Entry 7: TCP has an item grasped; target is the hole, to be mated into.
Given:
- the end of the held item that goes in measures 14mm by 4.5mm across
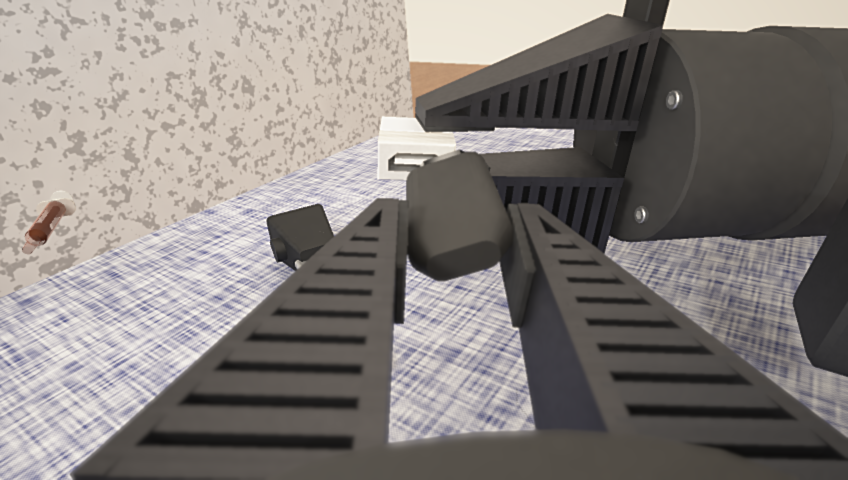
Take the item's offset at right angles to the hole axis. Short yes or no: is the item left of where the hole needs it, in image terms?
No

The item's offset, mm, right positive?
7 mm

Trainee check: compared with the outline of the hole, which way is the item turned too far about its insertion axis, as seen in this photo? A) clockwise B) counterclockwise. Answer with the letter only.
B

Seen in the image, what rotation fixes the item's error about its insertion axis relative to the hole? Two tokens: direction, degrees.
clockwise 21

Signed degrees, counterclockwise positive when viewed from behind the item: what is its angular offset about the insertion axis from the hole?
+21
